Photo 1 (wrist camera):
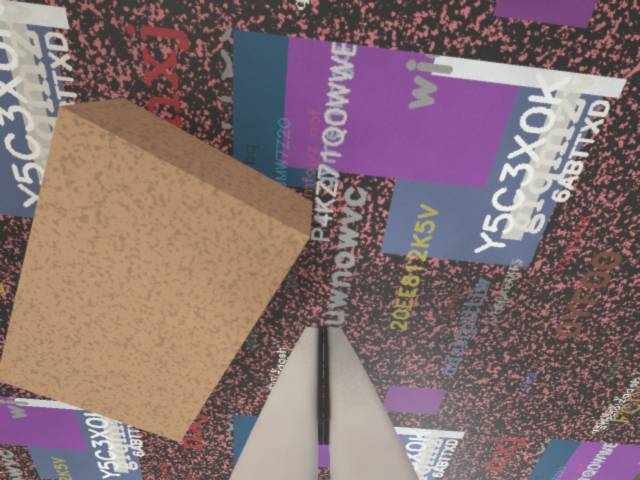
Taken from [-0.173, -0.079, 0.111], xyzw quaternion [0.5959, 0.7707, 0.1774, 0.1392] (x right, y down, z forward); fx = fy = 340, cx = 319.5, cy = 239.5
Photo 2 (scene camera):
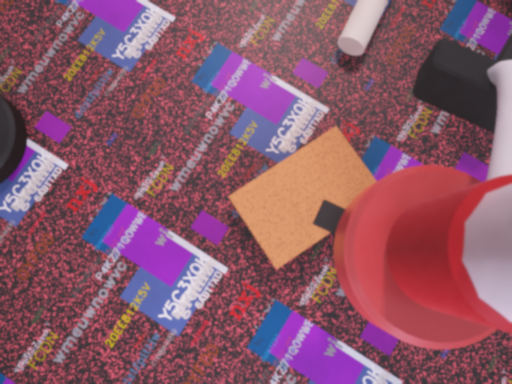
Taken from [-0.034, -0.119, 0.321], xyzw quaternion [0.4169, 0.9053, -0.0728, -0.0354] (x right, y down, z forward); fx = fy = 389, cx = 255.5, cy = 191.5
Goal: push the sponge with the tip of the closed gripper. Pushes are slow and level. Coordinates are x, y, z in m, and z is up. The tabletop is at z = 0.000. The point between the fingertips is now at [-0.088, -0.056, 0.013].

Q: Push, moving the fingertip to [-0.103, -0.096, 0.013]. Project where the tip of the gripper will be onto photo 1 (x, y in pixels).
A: [221, 279]

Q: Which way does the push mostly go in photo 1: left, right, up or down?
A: left

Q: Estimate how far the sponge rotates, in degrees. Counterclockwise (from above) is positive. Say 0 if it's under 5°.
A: 15
